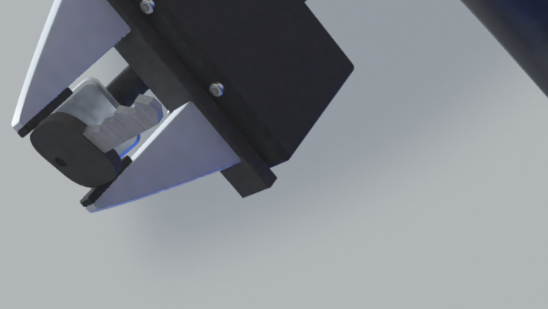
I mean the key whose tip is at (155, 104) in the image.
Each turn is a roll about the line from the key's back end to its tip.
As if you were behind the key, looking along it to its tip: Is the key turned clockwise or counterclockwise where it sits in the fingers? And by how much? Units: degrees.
Clockwise, 9 degrees
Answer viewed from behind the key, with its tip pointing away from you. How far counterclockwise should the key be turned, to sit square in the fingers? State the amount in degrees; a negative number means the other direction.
9
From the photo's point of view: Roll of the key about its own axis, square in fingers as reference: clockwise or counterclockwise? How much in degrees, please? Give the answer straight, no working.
Counterclockwise, 9 degrees
